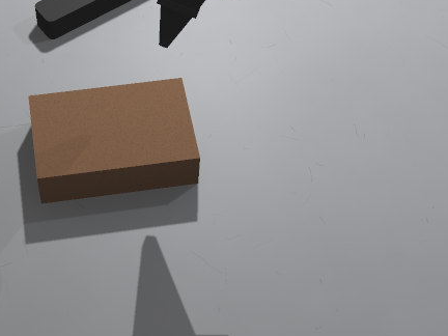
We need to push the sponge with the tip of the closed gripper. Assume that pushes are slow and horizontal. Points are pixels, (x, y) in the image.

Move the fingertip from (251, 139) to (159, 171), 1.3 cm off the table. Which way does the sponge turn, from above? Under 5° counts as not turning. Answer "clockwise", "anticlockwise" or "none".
clockwise

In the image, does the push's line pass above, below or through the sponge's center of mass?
Below it

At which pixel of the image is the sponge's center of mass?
(112, 139)

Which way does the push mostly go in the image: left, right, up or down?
left
